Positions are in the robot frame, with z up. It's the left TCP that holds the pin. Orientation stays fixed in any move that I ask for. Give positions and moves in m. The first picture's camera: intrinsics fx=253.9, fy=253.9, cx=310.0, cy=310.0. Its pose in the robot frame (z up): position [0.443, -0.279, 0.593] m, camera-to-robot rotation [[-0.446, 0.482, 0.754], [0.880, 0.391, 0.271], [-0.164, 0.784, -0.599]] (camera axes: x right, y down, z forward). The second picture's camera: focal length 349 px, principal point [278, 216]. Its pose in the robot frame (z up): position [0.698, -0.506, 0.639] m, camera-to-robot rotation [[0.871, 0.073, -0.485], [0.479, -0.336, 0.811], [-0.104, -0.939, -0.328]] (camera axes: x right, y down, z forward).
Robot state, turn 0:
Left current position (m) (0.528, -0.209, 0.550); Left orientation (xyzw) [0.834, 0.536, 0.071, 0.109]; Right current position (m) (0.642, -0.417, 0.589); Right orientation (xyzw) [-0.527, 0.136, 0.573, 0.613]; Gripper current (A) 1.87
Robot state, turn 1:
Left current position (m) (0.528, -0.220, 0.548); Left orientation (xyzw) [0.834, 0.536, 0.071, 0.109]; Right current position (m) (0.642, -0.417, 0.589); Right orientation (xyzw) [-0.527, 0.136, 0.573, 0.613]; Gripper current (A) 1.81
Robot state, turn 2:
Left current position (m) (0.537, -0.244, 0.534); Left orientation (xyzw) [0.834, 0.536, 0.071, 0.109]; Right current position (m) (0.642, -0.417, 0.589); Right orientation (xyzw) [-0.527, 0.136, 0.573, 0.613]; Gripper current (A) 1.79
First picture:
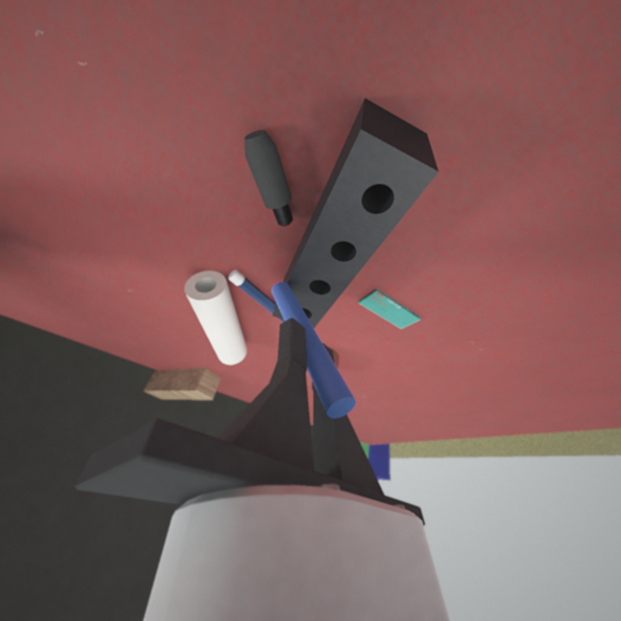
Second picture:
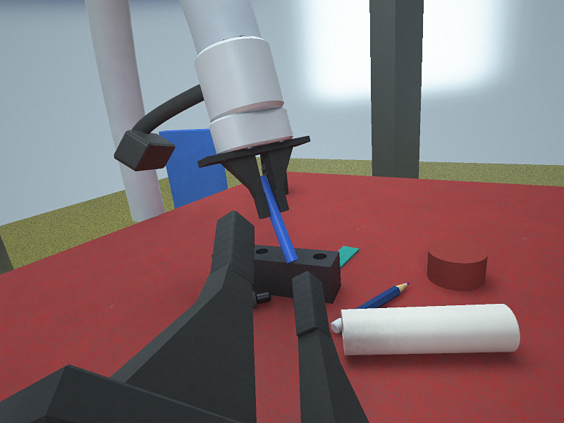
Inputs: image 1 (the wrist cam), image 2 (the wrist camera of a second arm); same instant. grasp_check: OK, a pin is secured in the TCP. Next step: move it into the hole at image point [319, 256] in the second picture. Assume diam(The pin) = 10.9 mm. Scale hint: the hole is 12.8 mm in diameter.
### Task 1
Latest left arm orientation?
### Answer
[0.834, 0.536, 0.071, 0.109]
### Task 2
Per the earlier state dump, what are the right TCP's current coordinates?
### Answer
(0.642, -0.417, 0.589)
